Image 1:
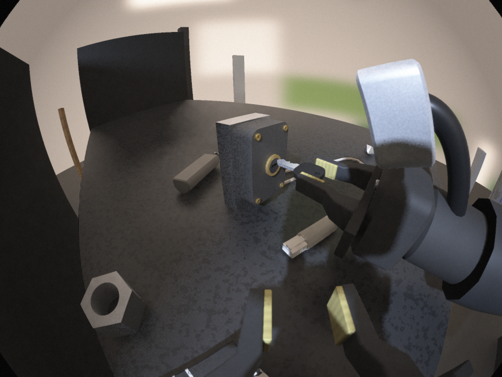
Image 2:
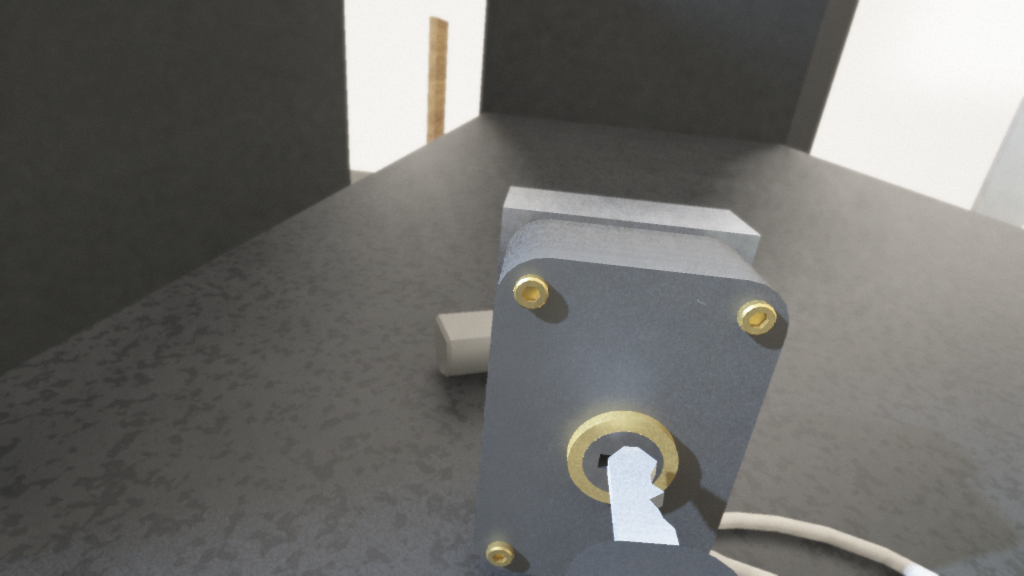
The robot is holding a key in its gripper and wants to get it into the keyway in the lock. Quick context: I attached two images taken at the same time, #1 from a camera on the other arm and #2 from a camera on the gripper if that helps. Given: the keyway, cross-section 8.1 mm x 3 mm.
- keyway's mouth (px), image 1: (274, 165)
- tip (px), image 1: (278, 161)
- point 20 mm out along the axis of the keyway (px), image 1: (294, 173)
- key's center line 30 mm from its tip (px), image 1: (310, 172)
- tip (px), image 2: (630, 453)
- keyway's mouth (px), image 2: (622, 463)
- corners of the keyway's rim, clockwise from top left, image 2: (600, 453), (648, 459), (644, 473), (597, 467)
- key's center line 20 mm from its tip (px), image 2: (649, 561)
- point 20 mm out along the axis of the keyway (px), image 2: (641, 570)
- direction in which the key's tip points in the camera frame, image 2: [0.10, -0.36, 0.93]
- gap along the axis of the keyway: 3.5 mm
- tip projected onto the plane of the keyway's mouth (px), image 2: (627, 438)
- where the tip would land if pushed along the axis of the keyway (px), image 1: (274, 159)
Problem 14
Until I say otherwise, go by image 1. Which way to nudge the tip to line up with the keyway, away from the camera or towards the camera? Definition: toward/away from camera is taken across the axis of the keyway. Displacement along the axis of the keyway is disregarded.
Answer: away
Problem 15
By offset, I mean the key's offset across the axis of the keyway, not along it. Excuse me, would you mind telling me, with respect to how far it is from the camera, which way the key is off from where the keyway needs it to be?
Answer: Too near the camera
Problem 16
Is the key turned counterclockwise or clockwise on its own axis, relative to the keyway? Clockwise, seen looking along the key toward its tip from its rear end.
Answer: counterclockwise
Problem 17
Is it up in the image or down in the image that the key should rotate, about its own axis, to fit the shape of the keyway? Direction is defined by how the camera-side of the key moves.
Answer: up
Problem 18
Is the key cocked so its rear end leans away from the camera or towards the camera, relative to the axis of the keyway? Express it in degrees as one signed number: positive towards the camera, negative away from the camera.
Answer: 2
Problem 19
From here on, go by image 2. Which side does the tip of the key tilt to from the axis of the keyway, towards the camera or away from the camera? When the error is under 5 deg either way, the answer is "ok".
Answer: ok
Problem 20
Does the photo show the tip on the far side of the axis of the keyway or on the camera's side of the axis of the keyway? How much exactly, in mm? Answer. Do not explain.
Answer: camera's side, 5.1 mm
